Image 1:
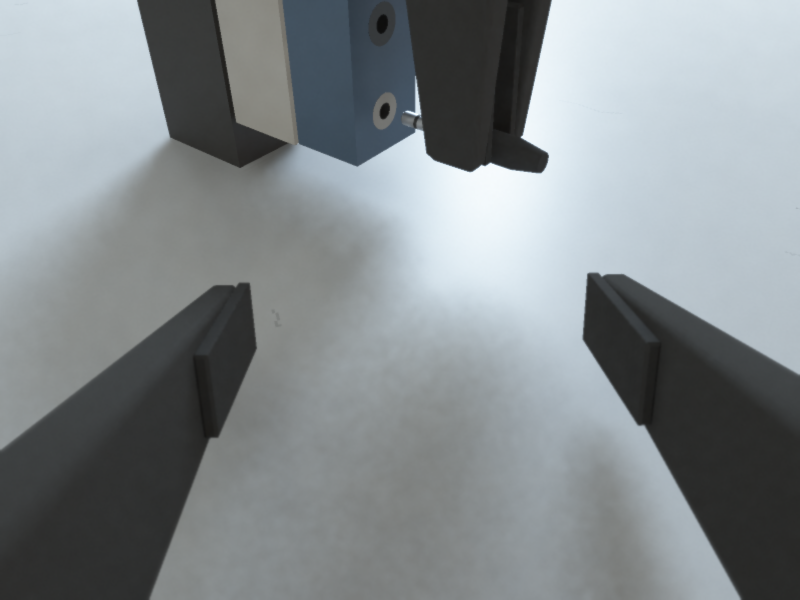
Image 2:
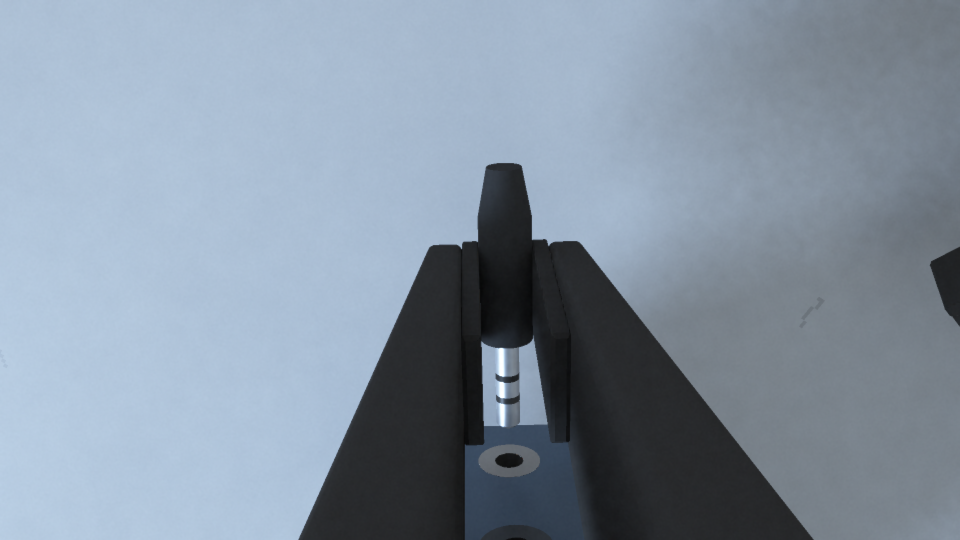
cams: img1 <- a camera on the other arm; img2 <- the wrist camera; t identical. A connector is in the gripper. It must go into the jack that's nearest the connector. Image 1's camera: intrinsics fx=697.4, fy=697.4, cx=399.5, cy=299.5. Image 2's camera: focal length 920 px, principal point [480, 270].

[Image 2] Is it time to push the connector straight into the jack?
Yes. It's lined up and straight, so push it straight in.
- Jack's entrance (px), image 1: [384, 111]
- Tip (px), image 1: [404, 117]
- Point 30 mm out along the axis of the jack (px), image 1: [484, 143]
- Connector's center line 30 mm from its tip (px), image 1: [507, 151]
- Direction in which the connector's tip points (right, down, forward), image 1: [-0.78, -0.39, 0.49]
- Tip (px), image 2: [508, 424]
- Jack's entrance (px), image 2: [509, 460]
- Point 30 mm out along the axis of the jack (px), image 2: [506, 273]
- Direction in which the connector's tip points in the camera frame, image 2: [0.03, 0.94, 0.33]
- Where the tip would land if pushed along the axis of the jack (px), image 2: [508, 460]
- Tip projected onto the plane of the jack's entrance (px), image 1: [384, 110]
